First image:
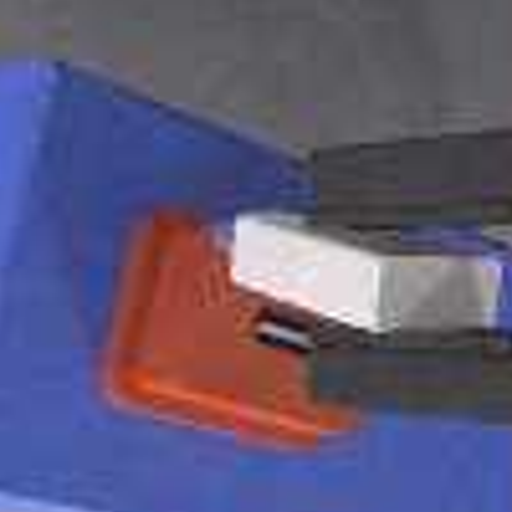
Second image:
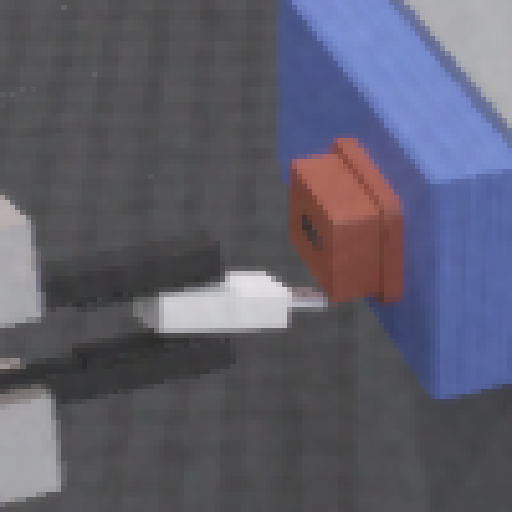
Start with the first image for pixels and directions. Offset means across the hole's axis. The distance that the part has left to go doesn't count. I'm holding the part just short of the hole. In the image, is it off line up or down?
up
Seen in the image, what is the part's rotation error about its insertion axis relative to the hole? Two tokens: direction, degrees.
anticlockwise 16
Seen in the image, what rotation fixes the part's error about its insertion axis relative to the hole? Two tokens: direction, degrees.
clockwise 16
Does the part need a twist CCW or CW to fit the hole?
It needs a 16° twist CW.
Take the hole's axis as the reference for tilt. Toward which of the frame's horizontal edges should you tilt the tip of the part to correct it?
Toward the bottom edge
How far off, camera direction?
6.2 mm too close to the camera.
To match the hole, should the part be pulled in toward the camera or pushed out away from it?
Pushed out
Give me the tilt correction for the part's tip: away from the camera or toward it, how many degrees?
Toward the camera, 4°
